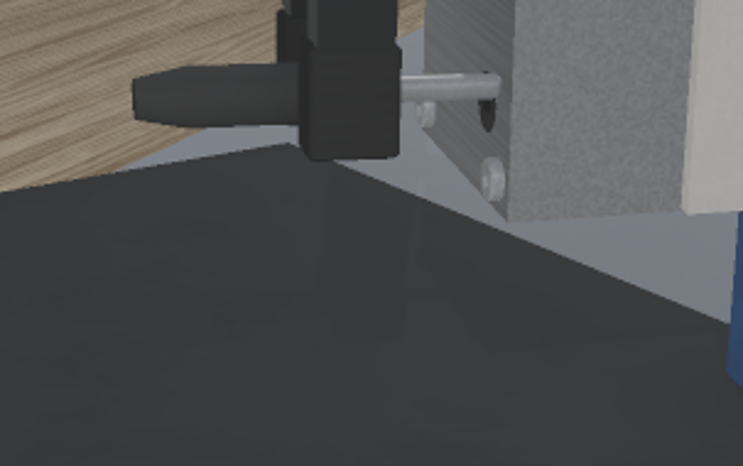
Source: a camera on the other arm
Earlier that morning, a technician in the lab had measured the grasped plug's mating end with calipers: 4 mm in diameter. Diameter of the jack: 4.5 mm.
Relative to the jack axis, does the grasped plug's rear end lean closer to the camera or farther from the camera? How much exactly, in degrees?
0°
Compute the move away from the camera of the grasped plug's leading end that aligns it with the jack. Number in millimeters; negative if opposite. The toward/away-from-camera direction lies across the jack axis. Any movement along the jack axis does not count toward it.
7.7
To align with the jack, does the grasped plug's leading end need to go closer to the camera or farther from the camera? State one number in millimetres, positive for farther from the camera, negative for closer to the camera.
7.7
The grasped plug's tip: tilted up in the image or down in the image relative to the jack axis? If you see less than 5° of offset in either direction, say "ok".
ok
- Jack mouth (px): (487, 101)
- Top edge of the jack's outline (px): (486, 87)
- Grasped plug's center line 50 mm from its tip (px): (153, 98)
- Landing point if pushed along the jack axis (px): (500, 85)
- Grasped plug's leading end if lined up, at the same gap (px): (486, 101)
